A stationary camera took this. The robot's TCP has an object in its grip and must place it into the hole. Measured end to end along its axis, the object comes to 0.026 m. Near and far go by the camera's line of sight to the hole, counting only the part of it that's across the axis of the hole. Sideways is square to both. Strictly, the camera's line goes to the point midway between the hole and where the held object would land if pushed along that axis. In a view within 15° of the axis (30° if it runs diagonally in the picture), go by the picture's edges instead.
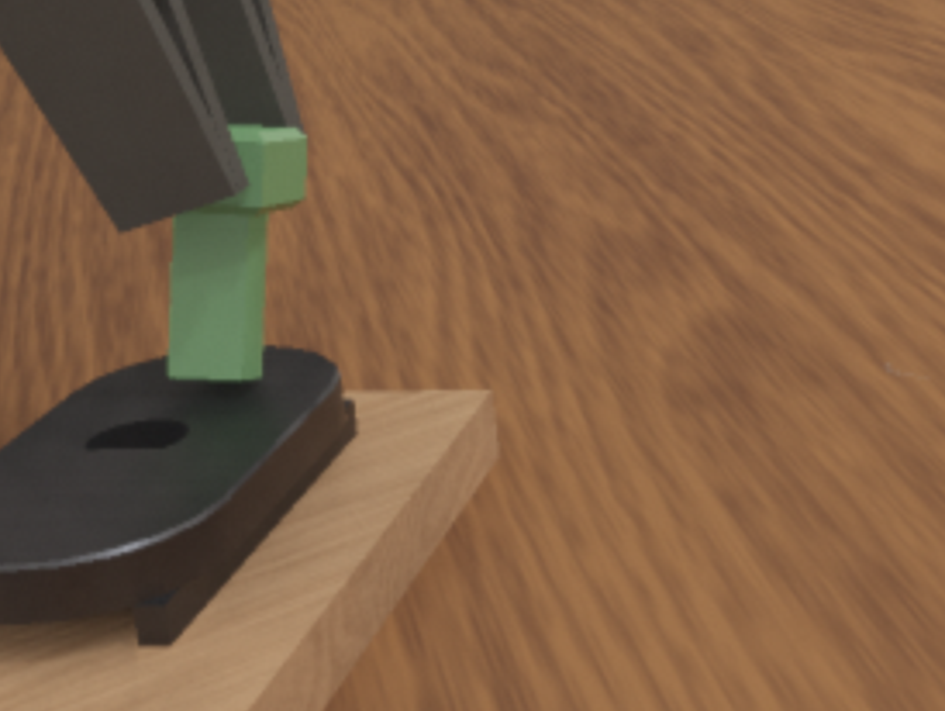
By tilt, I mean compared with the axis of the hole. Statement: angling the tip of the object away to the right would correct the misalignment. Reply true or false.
true
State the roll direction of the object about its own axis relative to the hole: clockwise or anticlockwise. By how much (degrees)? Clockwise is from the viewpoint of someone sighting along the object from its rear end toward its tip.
2° anticlockwise
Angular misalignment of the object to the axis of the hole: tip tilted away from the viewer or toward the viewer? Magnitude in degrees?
9° toward
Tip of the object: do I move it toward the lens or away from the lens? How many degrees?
Away from the lens, 9°
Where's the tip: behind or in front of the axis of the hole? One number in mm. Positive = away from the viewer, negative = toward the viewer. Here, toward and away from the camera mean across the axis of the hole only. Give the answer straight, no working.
10.4
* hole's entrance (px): (137, 437)
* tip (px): (214, 376)
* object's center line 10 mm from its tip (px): (218, 282)
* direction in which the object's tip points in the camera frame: [-0.05, 1.00, 0.02]
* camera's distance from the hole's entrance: 24.0 cm
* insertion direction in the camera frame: [0.05, 0.97, 0.23]
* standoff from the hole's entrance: 1.6 mm
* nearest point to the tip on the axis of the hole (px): (135, 422)
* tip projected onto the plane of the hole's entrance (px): (216, 391)
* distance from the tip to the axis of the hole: 13.2 mm
